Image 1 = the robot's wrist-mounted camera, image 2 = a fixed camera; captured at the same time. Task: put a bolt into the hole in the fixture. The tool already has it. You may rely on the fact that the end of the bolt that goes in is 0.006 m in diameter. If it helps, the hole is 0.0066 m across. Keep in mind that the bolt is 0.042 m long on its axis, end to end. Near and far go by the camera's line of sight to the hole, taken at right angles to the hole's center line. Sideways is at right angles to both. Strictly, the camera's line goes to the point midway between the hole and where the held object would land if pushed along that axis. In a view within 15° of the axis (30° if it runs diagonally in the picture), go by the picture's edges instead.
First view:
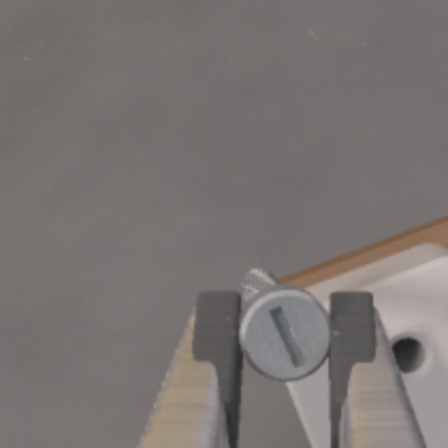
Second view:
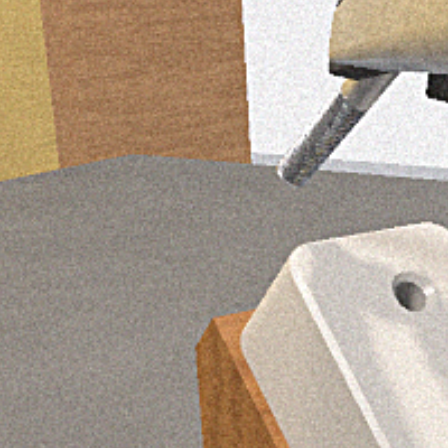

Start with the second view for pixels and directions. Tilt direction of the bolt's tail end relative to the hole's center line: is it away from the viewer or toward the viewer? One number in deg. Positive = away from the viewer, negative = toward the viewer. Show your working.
Leading end at (291, 174)
20 mm back along its center line: (352, 100)
If it were straight, that would be at (337, 95)
The difference has a component of 5.3 px away from the viewer
At about 4.17 px/mm, that's 5.3 / 4.17 = 1.3 mm
Its tail end leans asin(1.3 / 20) = 4° that way, so its leading end points toward the viewer
Final answer: 4
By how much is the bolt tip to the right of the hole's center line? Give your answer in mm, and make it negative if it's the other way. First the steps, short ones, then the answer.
Leading end at (291, 174), hole at (414, 292)
Gap along the axis ≈ 8.6 mm
Pushed straight in, it lands at (273, 205)
Its miss has a component of 165.9 px to the left
Scale that way ≈ 5.63 px/mm
Offset = 165.9 / 5.63 = 29.5 mm
Final answer: -29.5
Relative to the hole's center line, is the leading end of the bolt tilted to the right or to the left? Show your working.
Leading end at (291, 174)
20 mm back along its center line: (352, 100)
If it were straight, that would be at (337, 95)
The difference has a component of 15.1 px to the right
At about 6.4 px/mm, that's 15.1 / 6.4 = 2.4 mm
Its tail end leans asin(2.4 / 20) = 7° that way, so its leading end points to the left
Final answer: left
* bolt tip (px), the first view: (258, 285)
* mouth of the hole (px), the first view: (408, 356)
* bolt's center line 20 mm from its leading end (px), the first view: (270, 306)
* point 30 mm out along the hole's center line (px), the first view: (431, 401)
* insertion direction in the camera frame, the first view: [0.00, -0.02, 1.00]
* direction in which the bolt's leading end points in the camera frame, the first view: [-0.13, -0.03, 0.99]
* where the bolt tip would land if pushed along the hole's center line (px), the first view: (260, 278)
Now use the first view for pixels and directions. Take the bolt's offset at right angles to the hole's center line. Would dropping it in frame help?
Yes
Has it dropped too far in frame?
No
